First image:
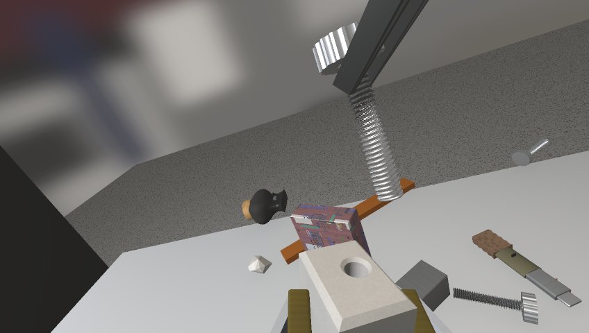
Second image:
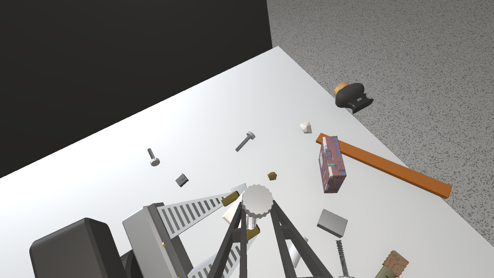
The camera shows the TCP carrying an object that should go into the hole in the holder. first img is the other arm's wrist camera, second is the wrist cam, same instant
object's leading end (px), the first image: (390, 197)
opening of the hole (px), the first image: (356, 266)
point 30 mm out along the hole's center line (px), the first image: (359, 188)
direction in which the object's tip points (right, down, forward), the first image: [0.30, 0.95, 0.08]
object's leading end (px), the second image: (250, 224)
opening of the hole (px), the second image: (248, 212)
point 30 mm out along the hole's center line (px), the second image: (249, 212)
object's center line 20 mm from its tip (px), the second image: (253, 215)
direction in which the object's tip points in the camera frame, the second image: [-0.07, 0.66, 0.75]
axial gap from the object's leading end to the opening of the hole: 28.5 mm
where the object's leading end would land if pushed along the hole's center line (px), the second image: (249, 222)
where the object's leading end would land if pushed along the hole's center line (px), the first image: (384, 273)

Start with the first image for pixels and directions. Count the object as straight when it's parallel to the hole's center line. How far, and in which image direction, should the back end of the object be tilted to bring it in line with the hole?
18.8° to the right

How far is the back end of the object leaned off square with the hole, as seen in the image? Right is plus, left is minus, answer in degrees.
-18.8°

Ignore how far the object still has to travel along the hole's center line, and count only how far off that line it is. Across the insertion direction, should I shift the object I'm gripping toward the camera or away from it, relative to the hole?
I should shift it away from the camera.

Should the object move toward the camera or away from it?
away

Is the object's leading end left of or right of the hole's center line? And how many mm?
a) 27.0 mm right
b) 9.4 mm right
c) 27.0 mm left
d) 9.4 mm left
b

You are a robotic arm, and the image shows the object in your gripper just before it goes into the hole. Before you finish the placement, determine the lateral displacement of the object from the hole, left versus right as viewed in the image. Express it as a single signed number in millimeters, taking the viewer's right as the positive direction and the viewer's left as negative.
+9.4 mm

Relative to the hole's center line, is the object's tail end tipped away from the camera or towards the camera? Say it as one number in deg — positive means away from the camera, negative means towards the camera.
8.2

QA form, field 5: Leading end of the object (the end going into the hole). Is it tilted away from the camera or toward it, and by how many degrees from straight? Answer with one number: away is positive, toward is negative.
-8.2°
